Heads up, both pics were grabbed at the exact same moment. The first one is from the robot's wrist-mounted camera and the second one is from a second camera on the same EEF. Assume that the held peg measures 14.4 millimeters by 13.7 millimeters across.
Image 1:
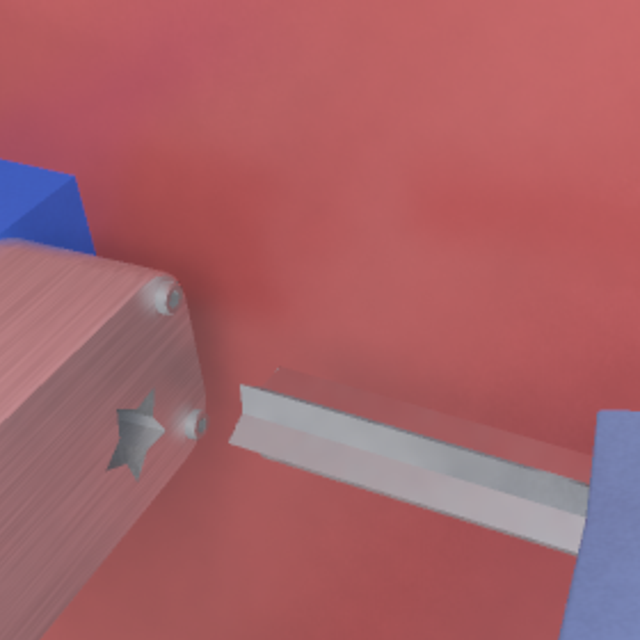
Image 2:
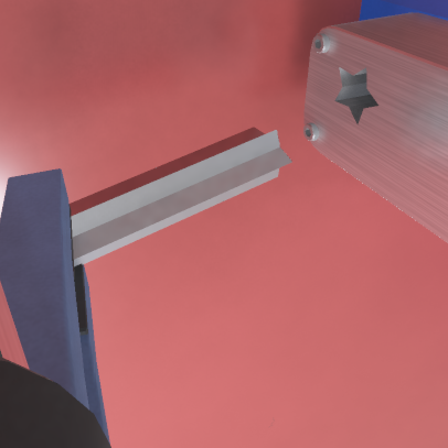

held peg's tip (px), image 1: (259, 411)
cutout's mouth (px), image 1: (136, 436)
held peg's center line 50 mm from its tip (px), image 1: (555, 501)
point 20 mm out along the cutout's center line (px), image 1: (254, 464)
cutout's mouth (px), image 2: (354, 93)
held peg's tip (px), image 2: (272, 149)
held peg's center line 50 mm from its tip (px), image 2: (103, 222)
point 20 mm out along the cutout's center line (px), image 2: (283, 106)
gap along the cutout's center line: 22.3 mm
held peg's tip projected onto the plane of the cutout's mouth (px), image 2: (348, 134)
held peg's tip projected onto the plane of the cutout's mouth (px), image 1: (121, 378)
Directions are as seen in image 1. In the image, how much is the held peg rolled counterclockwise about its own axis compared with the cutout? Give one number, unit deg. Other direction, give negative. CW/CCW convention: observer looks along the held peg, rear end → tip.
0
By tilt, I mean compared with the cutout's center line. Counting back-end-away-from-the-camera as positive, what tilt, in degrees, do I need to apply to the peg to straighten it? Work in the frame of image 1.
11 degrees
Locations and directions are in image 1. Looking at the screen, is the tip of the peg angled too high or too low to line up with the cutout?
Too high
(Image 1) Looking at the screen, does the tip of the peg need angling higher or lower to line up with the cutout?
Lower
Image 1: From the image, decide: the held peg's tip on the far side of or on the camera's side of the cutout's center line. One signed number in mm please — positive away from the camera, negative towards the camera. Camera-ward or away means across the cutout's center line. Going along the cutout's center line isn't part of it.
-8.9
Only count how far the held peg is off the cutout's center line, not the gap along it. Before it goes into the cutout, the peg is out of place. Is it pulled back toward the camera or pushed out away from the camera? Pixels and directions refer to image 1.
Pulled back
